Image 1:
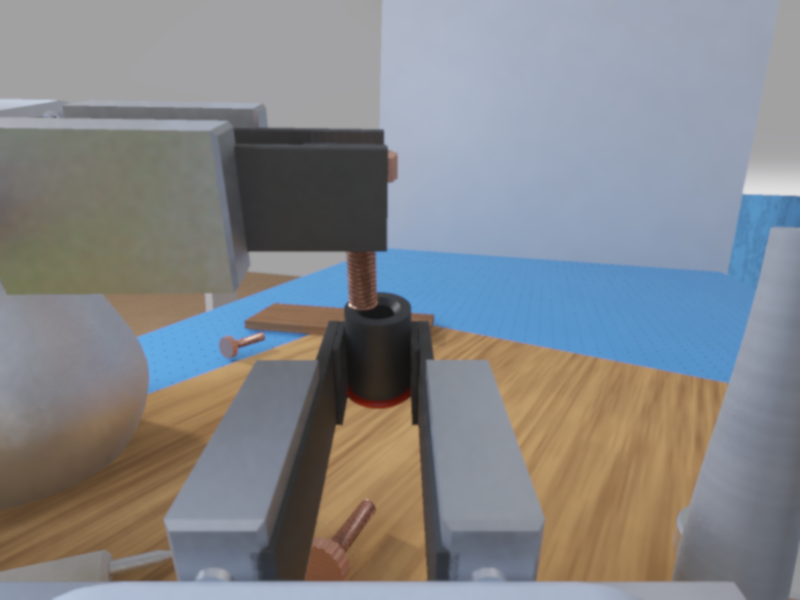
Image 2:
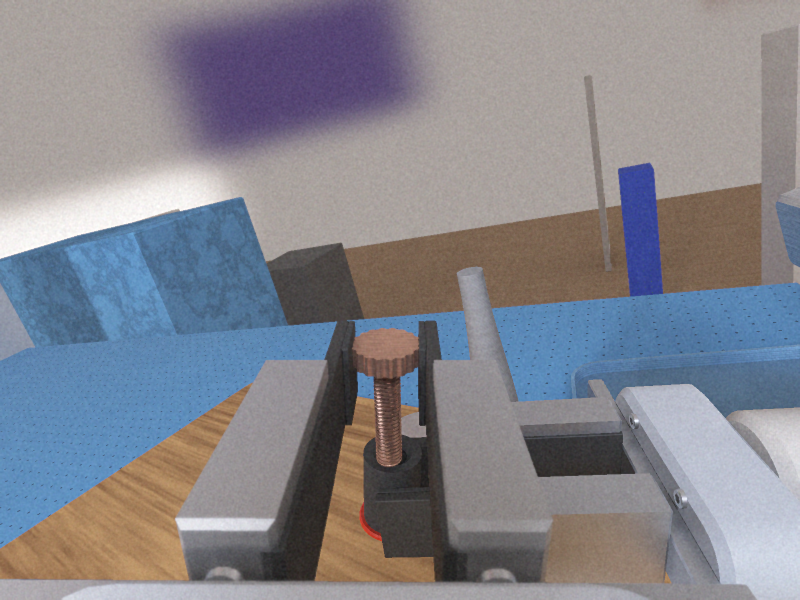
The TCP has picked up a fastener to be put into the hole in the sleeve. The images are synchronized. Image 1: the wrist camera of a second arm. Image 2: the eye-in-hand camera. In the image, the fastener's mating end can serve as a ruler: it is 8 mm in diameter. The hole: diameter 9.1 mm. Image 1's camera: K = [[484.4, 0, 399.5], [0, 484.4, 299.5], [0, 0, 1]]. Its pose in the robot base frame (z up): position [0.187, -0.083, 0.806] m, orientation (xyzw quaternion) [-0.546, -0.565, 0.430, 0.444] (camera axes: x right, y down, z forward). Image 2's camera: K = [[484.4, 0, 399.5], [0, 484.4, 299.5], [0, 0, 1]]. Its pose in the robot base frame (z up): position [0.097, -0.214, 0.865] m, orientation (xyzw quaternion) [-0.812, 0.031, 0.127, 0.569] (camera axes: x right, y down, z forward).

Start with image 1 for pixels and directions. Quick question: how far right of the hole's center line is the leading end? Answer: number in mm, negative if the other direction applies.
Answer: -4.0
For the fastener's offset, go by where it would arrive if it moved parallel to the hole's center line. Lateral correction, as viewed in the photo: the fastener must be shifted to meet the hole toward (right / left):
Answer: Right
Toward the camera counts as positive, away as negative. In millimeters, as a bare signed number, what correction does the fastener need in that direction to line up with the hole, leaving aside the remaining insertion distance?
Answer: 0.9
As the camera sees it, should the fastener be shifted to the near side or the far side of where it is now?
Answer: the near side
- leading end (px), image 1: (363, 304)
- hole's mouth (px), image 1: (377, 307)
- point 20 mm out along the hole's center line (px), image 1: (376, 238)
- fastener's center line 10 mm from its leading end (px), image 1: (361, 270)
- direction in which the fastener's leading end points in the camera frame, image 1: [0.00, 0.89, 0.45]
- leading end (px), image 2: (389, 458)
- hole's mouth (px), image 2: (392, 452)
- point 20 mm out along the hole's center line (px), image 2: (393, 398)
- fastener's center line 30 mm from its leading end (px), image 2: (386, 373)
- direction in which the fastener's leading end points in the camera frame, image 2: [0.01, 0.93, 0.38]
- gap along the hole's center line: 0.8 mm
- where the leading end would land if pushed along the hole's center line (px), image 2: (389, 460)
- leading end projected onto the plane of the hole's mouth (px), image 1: (363, 306)
